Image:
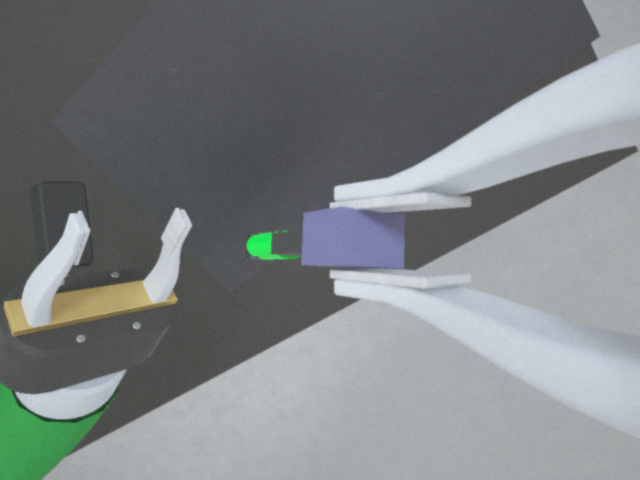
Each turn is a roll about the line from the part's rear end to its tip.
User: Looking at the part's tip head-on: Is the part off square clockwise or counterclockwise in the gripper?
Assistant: Counterclockwise
